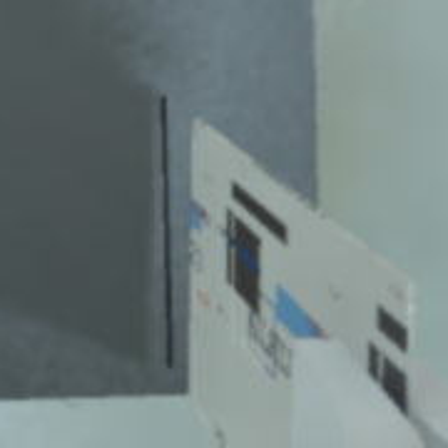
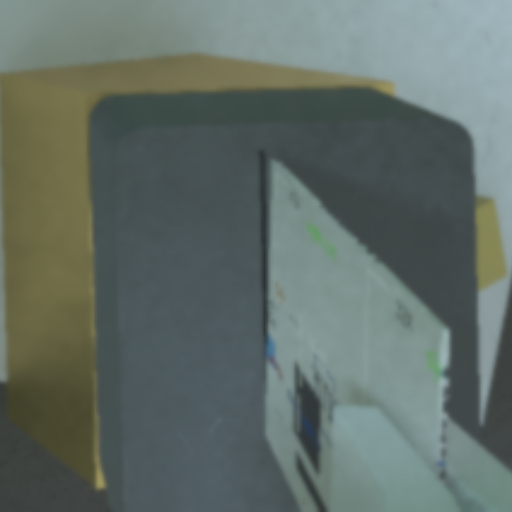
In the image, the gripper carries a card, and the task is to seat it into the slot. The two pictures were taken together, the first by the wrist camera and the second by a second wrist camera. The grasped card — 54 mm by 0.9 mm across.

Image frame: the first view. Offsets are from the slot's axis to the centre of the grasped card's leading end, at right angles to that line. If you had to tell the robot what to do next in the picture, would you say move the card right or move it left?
I'd say move it left.

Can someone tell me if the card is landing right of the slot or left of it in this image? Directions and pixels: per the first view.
It's landing right of it.

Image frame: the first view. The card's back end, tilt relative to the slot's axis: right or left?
Right

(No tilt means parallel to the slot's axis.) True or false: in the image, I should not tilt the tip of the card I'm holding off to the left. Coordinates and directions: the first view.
True

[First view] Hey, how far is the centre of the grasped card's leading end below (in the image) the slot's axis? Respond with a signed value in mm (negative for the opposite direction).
+1.2

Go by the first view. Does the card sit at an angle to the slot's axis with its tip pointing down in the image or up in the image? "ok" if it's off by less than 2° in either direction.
ok

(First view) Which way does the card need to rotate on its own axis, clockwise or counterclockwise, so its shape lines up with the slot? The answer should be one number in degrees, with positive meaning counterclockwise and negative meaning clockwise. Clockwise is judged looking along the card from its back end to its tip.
+3
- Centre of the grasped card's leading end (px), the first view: (192, 260)
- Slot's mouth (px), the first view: (166, 232)
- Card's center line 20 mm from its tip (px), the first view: (226, 300)
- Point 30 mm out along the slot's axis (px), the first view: (205, 292)
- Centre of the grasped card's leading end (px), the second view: (270, 296)
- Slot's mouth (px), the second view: (265, 283)
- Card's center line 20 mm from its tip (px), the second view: (297, 337)
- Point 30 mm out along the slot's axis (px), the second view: (311, 337)
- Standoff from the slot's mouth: 11.8 mm
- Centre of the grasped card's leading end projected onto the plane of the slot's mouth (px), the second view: (254, 277)
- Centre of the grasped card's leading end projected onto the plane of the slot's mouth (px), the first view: (178, 238)

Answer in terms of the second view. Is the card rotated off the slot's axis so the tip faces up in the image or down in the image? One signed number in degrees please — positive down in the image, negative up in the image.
-1
